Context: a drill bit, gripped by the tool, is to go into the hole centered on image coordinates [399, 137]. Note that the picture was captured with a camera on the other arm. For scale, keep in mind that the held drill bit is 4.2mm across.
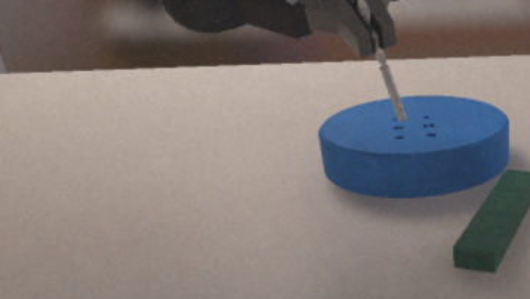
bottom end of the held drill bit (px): (402, 119)
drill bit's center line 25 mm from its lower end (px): (385, 71)
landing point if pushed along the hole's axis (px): (405, 152)
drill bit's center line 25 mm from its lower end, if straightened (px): (397, 64)
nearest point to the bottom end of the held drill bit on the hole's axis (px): (396, 106)
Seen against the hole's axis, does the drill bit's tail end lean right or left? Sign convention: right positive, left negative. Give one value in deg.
-13
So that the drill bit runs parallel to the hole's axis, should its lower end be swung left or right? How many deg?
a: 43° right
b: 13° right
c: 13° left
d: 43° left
c
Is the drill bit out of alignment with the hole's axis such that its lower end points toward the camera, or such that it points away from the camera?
away
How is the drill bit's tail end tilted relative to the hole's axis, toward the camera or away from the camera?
toward
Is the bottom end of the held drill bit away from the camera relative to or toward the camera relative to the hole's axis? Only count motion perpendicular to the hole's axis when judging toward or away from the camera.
toward
